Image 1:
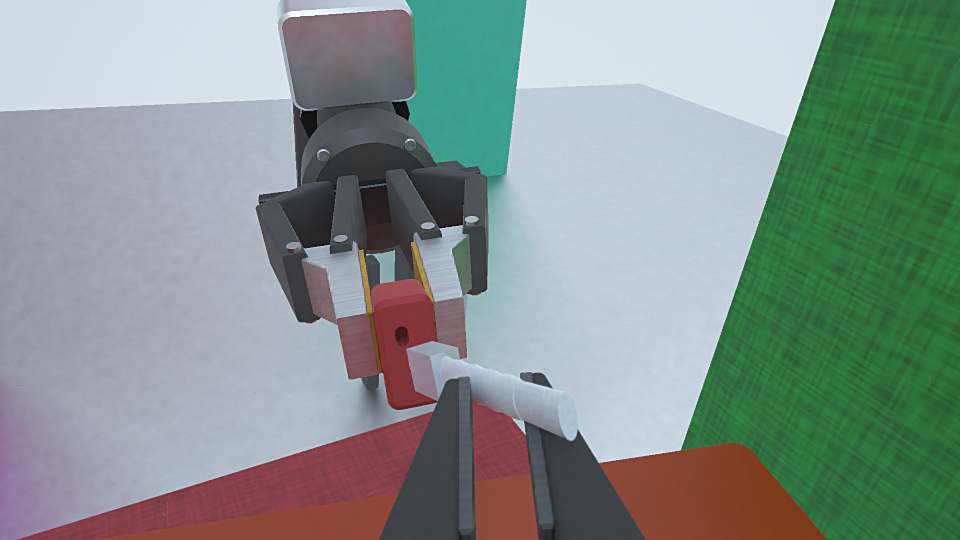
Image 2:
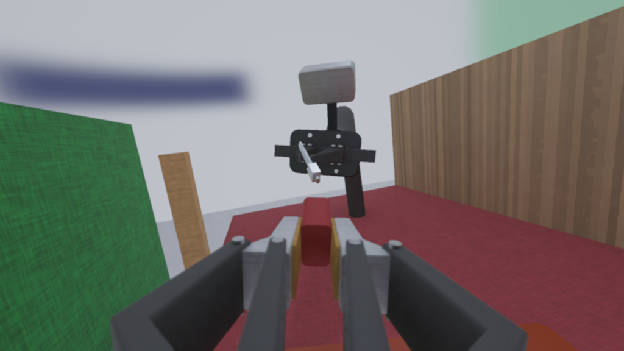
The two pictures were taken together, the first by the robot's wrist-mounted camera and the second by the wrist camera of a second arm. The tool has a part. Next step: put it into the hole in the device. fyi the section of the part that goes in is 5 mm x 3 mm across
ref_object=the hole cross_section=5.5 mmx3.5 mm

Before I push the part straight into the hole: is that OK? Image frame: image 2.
Not yet. Tilt the part's rear end 17.7 degrees to the right and 6.5 degrees away from the viewer, pivoting on its tip. Turn it 2.1 degrees clockwise, as seen from its rear end. Move the part 0.7 mm to the right and 2.0 mm away from the viewer. Then push it straight in.
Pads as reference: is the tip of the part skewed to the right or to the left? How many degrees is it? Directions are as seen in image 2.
29.0 degrees right
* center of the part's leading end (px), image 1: [415, 362]
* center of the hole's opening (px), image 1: [402, 336]
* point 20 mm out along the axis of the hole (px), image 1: [409, 359]
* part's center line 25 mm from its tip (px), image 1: [467, 381]
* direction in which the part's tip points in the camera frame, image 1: [-0.48, 0.00, 0.88]
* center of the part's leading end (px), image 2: [318, 181]
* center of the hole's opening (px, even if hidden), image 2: [319, 209]
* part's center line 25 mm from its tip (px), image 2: [309, 162]
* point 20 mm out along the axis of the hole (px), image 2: [319, 190]
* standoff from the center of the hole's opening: 29.3 mm
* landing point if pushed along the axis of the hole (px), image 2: [317, 206]
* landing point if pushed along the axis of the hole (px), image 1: [403, 328]
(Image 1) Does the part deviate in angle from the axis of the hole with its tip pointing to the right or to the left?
left
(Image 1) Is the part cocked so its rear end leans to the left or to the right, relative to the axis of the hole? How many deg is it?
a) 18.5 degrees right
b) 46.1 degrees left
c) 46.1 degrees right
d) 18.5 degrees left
a
